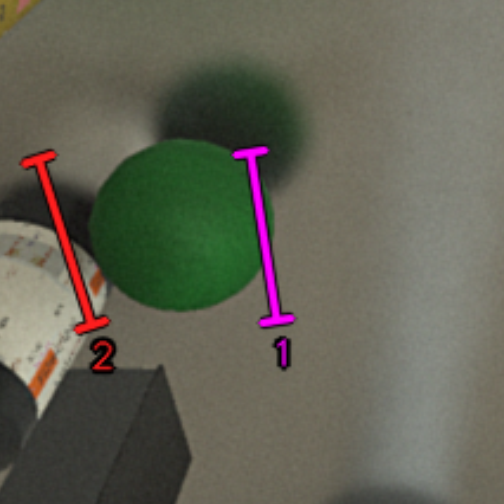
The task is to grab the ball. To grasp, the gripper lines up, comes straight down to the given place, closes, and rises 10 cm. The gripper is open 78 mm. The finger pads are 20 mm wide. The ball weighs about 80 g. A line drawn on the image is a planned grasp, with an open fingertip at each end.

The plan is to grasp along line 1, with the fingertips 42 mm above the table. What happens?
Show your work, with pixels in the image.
Open fingertips: (276, 320) and (250, 152)
Way in: clear.
The fingers overlap it by 12 mm from their tips.
They meet a corner or a slope.
That's too steep for friction to hold.
Answer: It slips out as the fingers close.
